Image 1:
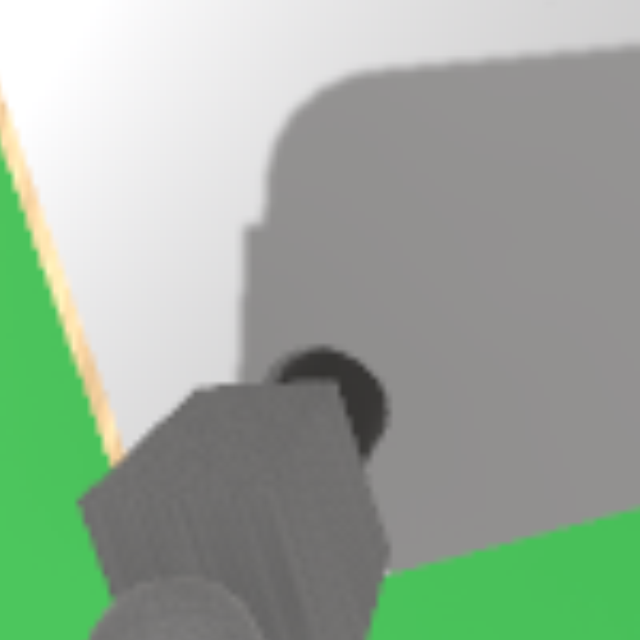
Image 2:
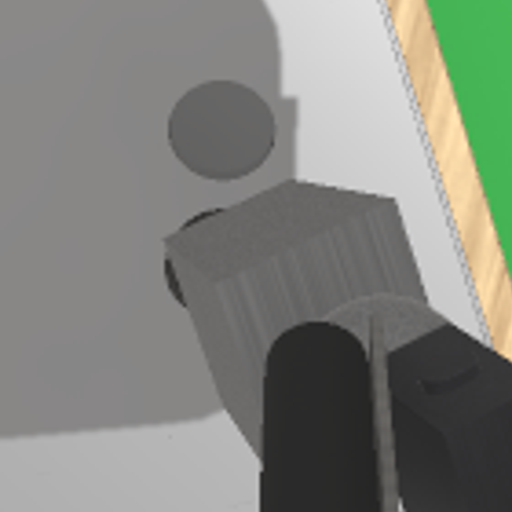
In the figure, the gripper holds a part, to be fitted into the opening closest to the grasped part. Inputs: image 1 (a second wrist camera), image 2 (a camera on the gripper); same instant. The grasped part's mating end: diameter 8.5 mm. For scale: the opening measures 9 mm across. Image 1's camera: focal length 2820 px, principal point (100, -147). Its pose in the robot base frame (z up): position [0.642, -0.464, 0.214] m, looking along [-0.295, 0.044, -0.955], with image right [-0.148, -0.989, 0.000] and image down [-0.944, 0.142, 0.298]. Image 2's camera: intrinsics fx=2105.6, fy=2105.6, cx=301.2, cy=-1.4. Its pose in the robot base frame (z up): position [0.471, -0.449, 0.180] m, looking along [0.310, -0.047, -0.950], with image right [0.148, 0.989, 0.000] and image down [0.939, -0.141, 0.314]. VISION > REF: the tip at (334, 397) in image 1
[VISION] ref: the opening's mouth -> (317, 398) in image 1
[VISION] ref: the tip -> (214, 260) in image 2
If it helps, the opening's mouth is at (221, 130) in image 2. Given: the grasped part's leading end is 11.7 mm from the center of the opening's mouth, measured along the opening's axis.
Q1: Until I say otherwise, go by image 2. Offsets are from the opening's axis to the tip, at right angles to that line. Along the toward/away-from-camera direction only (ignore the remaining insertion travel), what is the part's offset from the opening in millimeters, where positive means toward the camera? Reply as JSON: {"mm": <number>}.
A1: {"mm": -6}

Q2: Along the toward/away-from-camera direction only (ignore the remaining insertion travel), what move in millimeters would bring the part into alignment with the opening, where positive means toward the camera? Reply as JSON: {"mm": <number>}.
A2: {"mm": 6}

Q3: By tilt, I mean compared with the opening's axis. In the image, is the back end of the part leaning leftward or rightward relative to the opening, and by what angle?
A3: Rightward, 22°

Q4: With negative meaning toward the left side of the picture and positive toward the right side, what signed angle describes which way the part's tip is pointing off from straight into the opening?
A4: -22°

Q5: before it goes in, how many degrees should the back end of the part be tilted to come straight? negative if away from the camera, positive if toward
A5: -11°

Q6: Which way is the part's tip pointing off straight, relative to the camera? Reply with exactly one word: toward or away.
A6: away
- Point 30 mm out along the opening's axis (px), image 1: (350, 611)
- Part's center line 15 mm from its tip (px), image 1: (264, 520)
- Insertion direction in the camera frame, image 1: [0.00, -0.30, 0.95]
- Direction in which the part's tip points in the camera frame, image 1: [0.39, -0.41, 0.83]
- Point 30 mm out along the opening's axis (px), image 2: (206, 291)
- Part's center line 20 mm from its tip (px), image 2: (314, 335)
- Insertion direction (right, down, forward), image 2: [0.00, -0.31, 0.95]
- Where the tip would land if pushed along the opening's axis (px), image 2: (219, 200)
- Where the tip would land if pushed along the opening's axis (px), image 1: (322, 324)
